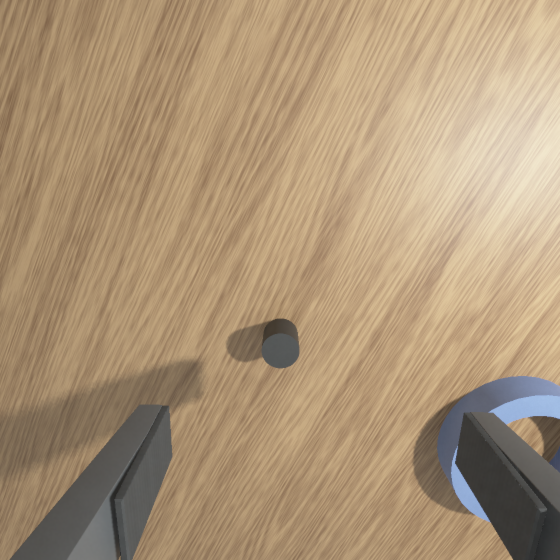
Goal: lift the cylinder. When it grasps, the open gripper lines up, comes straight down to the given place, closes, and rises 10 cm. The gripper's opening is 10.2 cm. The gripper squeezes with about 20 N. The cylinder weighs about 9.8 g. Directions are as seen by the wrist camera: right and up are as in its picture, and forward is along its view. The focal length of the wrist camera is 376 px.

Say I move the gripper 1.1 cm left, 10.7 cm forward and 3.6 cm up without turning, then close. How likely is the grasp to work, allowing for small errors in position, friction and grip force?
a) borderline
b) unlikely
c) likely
b

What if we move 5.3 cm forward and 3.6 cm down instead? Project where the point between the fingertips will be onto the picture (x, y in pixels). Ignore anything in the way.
[305, 463]
